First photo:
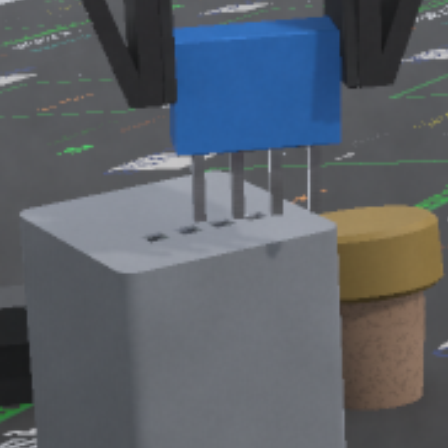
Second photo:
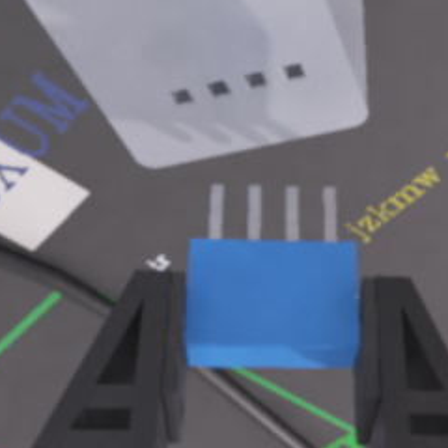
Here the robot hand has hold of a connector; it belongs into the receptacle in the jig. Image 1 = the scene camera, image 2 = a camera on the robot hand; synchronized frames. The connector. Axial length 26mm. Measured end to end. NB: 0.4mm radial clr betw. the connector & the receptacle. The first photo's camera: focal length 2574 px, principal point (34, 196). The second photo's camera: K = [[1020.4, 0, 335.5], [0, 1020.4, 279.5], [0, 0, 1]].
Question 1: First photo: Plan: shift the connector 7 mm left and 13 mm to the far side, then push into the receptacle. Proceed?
No. Swing the connector's rear end 4° to the far side, pivoting on its tip. Turn it 20° counterclockwise, as seen from its rear end. Then make that move, and slide it straight in.
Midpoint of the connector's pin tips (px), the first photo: (257, 215)
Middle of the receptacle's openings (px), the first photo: (204, 226)
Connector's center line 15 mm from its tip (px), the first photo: (254, 106)
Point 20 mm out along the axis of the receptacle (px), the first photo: (197, 84)
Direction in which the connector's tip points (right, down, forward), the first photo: [0.06, 0.93, 0.36]
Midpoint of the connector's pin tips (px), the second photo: (273, 189)
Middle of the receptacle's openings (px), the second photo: (236, 85)
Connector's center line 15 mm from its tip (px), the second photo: (272, 284)
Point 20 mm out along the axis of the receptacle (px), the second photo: (230, 209)
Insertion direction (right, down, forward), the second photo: [-0.02, -0.83, 0.56]
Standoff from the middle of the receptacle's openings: 5 mm
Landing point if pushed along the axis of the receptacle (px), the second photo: (274, 159)
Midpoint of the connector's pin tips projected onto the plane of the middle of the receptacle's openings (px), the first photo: (259, 254)
